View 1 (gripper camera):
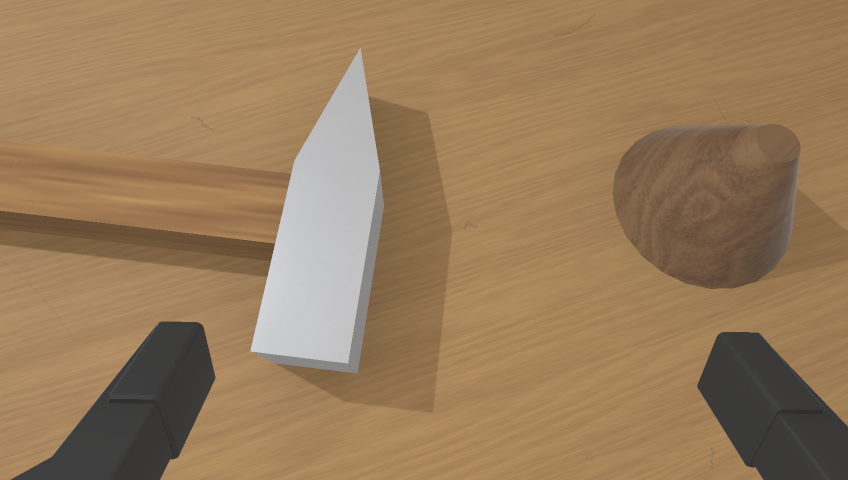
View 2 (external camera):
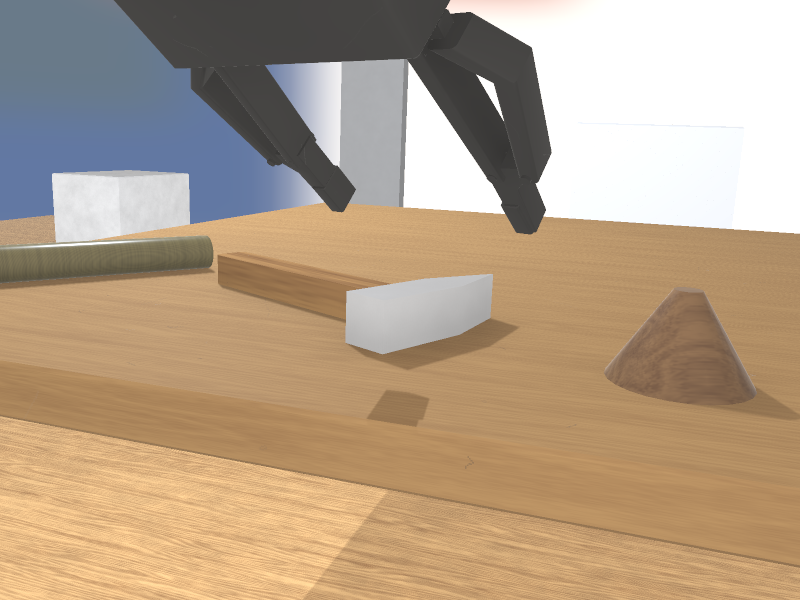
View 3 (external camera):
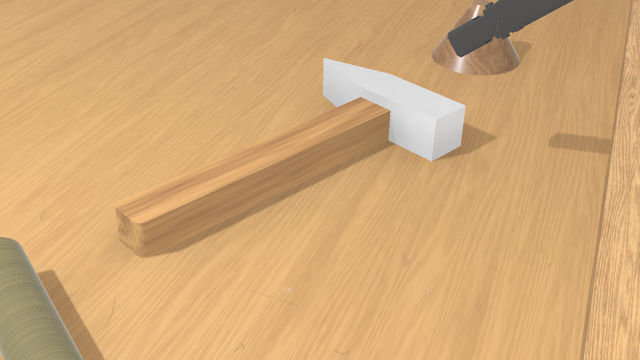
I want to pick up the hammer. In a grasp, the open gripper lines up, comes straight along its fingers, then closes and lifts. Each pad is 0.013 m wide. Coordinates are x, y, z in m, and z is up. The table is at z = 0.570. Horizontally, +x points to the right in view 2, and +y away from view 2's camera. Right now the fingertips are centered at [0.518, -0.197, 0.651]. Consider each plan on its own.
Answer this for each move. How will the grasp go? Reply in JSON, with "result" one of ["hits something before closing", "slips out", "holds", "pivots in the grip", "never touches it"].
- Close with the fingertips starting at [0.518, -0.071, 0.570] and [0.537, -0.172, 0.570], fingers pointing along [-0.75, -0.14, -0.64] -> {"result": "hits something before closing"}
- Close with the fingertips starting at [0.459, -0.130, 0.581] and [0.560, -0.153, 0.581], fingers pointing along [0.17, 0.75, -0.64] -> {"result": "holds"}
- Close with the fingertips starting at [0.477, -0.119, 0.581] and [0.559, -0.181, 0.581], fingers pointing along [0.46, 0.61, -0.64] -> {"result": "holds"}
